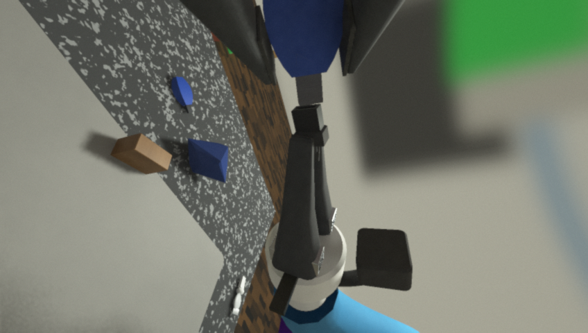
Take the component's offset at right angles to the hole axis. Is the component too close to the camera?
Yes.

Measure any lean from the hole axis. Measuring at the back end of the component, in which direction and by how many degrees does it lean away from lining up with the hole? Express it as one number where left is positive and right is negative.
-5°

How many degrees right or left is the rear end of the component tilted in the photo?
5° right.

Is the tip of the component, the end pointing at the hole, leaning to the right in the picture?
No

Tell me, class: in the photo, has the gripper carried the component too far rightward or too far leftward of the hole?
It has carried it too far rightward.
